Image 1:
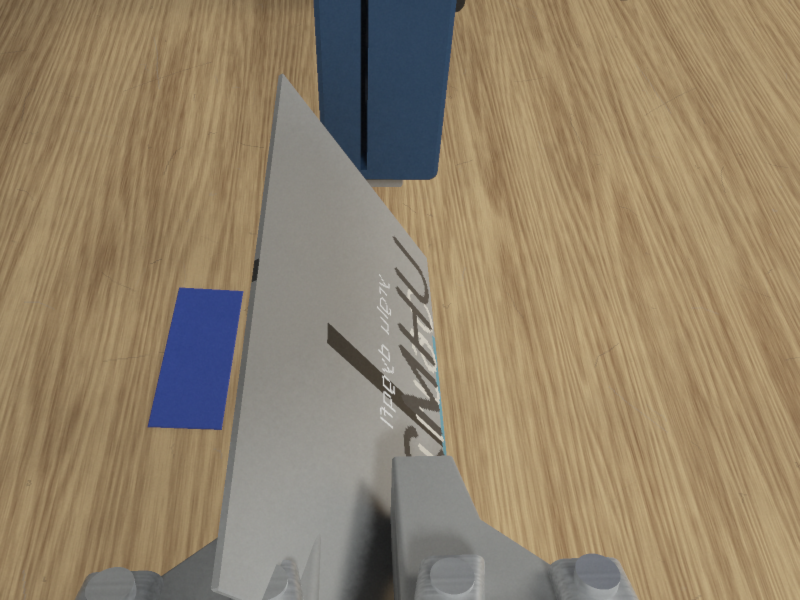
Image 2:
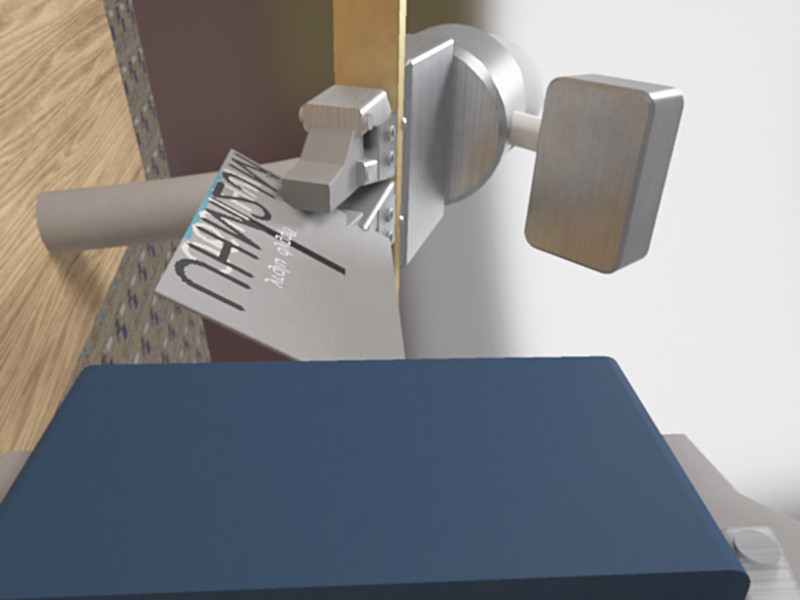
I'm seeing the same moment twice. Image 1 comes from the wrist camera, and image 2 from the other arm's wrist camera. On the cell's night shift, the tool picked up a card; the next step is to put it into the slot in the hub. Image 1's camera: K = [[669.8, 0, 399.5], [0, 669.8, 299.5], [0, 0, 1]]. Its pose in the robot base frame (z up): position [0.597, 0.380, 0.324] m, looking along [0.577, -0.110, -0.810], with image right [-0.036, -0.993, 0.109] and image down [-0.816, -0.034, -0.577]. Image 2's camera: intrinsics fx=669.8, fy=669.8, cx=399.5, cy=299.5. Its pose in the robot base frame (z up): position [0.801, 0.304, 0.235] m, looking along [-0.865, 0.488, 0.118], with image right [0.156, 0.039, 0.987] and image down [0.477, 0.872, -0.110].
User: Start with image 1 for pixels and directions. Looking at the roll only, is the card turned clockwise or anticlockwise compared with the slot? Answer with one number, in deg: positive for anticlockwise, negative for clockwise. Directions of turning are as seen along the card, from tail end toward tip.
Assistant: +32
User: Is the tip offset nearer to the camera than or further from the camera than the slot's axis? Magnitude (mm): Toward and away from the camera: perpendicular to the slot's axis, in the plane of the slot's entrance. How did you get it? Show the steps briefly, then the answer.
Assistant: Image 1: tip at (362, 178), slot at (364, 71)
Image 2: tip at (290, 357), slot at (320, 461)
Let g be the gap along the axis, d the offset away from image 1's camera, and s the offset to the right in image 1
s ≈ -0.7 mm
In image 1 it looks 20.4 mm out along the axis: 0.51 g + 0.86 d = 20.4
In image 2 it looks 18.6 mm out along the axis: 0.68 g - 0.04 d + 0.74 s = 18.6
Solving: g = 28.5 mm, d = 6.8 mm
So: 6.8 mm further
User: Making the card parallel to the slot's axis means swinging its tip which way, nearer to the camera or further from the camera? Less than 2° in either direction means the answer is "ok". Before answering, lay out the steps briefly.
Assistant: If it were straight, the card would be seen about 39° from end-on
It's seen about 39° from end-on
Its tail end leans 39 - 39 = 0°
So: ok
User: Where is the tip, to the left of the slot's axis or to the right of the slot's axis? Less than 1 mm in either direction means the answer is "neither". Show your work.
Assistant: Tip at (362, 178), slot at (364, 71)
Gap along the axis ≈ 28.8 mm
Pushed straight in, it lands at (361, 97)
Its miss has a component of 3.2 px to the left
Scale that way ≈ 4.46 px/mm
Offset = 3.2 / 4.46 = 0.7 mm
So: neither
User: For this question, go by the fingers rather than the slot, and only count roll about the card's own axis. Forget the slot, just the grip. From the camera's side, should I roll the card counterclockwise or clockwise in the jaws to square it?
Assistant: clockwise
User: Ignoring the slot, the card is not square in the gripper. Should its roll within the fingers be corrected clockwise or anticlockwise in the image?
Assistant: Clockwise
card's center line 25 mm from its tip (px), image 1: (364, 269)
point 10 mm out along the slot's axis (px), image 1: (364, 96)
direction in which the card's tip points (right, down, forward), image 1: [-0.05, -0.76, 0.65]
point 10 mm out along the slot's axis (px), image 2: (323, 418)
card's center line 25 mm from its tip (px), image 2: (299, 294)
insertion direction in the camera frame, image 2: [0.06, 0.48, -0.87]
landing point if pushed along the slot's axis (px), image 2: (275, 465)
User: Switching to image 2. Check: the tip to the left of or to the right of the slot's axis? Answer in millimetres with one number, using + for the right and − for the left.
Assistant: -6.6
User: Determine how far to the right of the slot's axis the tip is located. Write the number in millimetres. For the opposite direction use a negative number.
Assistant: -6.6
